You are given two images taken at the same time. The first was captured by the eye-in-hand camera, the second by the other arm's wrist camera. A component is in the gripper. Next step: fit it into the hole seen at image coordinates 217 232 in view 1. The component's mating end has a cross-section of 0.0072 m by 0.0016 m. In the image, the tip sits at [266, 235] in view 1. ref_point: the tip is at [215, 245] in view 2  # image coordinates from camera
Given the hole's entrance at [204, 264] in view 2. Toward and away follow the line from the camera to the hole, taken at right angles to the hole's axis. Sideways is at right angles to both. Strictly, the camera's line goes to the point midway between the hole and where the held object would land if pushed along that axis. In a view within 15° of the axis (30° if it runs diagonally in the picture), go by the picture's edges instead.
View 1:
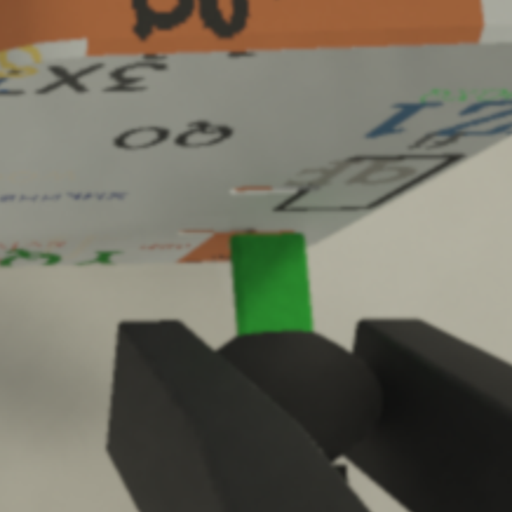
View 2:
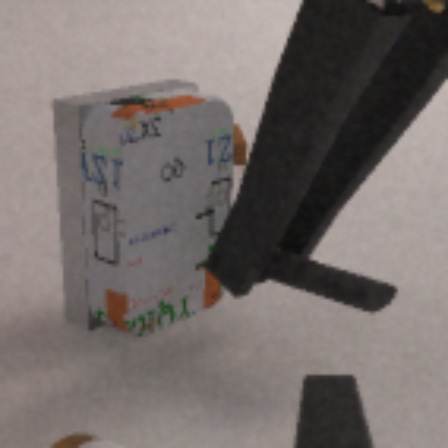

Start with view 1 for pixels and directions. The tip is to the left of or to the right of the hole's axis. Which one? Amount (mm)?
4.5 mm right
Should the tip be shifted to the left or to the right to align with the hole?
left
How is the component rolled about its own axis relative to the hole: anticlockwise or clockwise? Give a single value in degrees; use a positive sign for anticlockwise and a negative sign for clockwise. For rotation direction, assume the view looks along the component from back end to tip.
-3.2
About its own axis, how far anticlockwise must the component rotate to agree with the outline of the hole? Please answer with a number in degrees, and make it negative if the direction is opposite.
3.2
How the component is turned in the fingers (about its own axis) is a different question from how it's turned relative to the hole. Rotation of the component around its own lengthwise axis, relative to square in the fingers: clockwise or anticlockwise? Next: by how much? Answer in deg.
0.0°
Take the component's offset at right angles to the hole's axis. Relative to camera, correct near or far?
Far
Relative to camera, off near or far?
Near
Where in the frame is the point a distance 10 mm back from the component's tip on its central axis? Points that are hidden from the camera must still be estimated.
[275, 336]
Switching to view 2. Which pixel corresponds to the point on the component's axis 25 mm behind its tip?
[281, 266]
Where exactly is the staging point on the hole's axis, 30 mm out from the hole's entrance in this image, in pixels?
[283, 291]
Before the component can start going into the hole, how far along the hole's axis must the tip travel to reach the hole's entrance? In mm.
1.8 mm
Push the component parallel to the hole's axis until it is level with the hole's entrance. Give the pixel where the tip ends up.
[210, 244]
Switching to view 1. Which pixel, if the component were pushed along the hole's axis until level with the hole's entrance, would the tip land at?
[265, 217]
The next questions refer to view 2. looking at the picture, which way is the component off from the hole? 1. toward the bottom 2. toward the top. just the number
2
